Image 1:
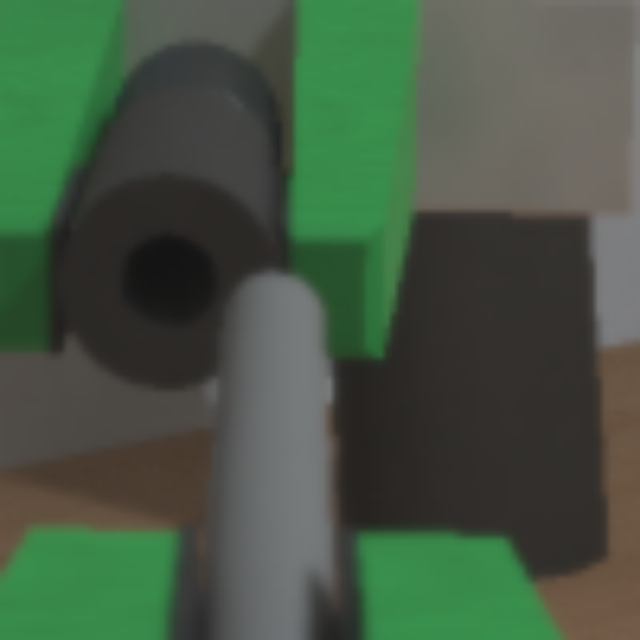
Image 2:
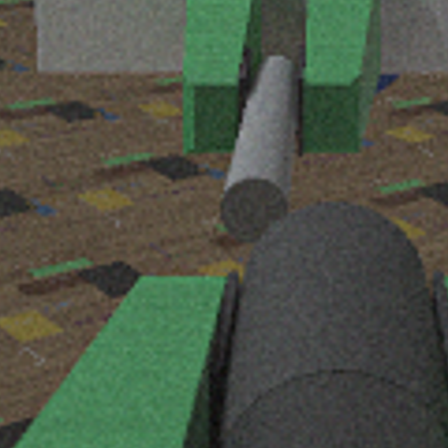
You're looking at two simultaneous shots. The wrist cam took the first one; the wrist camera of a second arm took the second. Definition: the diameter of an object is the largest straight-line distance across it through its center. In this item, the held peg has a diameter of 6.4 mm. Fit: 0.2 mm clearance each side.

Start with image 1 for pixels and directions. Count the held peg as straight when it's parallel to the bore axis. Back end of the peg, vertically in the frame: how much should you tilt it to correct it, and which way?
2°, up
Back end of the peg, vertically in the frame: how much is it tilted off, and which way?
2°, down
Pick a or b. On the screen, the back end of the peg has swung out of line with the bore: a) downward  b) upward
a
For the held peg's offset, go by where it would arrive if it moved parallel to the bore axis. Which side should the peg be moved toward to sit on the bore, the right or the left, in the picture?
left
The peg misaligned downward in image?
No
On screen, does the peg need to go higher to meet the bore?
No
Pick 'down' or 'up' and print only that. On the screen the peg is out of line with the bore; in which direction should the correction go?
down
